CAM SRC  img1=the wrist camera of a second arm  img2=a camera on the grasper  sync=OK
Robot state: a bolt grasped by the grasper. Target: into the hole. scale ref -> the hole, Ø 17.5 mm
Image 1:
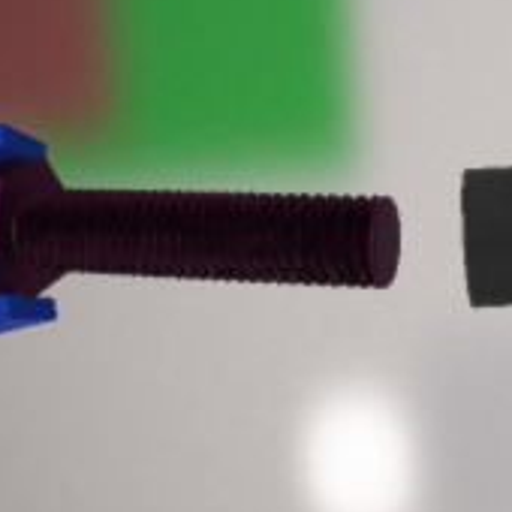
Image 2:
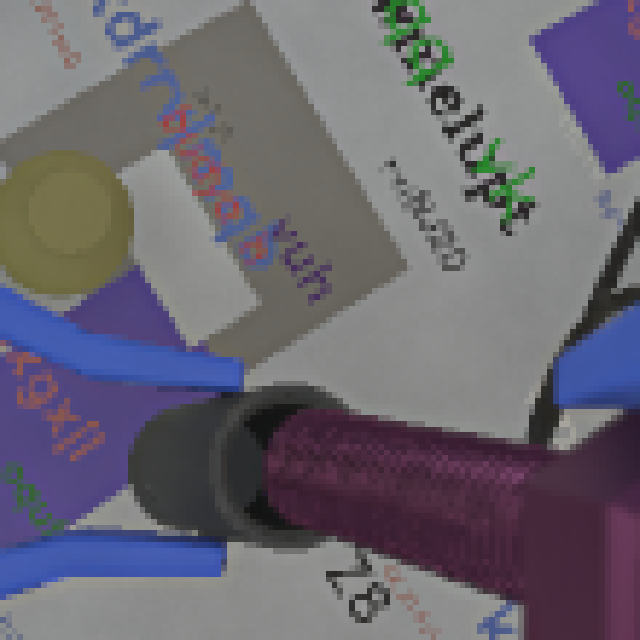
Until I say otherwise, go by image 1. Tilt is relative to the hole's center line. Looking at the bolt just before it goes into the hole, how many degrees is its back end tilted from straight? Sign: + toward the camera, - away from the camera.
-7°
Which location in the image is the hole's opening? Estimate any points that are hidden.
(467, 238)
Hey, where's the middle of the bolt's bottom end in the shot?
(389, 242)
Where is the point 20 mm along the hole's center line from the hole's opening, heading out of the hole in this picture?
(348, 245)
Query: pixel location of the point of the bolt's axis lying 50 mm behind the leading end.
(136, 232)
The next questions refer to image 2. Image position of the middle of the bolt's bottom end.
(317, 468)
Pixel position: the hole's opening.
(291, 467)
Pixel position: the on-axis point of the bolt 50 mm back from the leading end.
(504, 518)
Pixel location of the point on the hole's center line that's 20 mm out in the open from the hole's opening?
(332, 466)
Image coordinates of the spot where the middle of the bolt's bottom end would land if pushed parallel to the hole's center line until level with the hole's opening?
(292, 468)
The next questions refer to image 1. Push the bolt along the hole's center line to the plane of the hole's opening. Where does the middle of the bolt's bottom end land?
(467, 237)
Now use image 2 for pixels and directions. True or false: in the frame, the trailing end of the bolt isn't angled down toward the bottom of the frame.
False
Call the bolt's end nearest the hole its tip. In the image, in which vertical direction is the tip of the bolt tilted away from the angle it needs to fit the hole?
Up
